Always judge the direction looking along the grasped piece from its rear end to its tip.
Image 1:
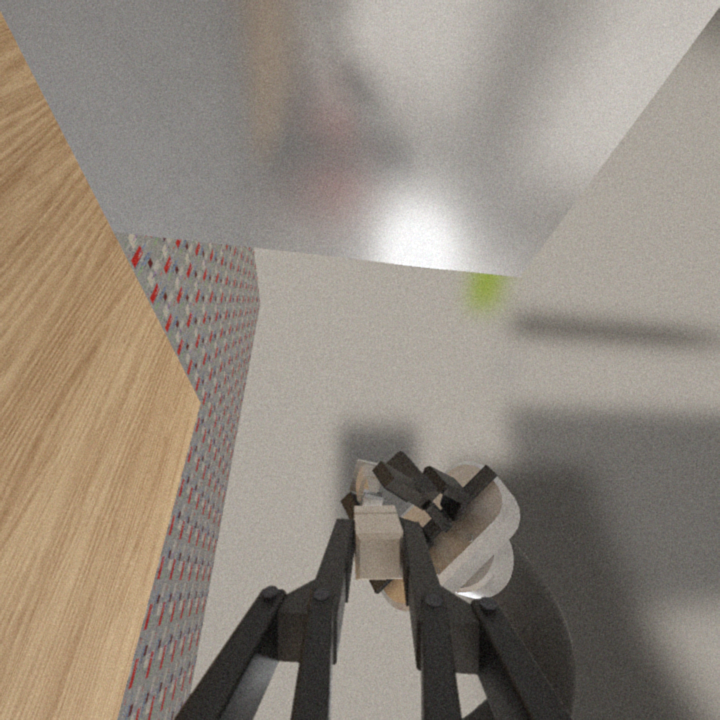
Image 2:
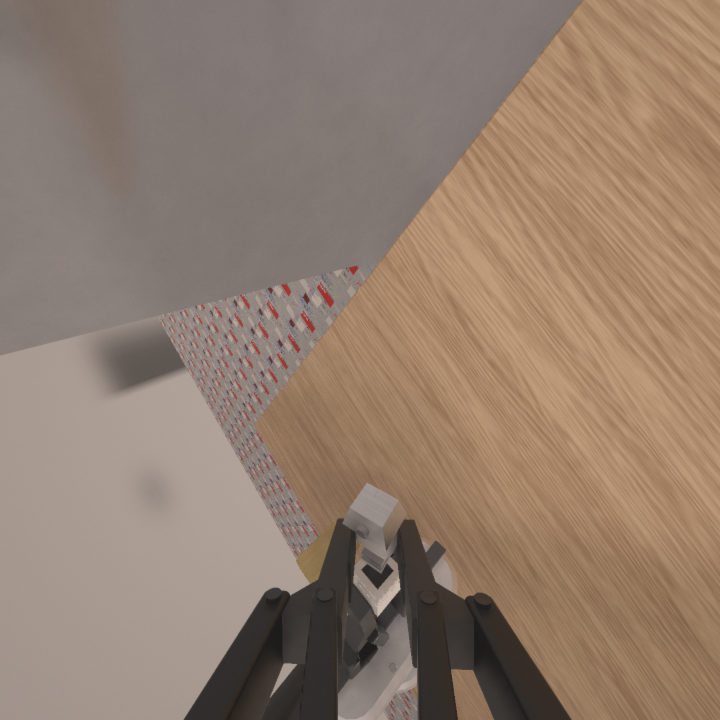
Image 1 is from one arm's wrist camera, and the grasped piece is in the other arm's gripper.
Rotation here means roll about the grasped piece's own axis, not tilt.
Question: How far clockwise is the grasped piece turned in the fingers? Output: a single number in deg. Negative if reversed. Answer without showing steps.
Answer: 32
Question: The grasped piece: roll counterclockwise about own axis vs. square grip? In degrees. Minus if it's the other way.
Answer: -32
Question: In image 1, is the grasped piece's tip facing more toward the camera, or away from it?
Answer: Toward
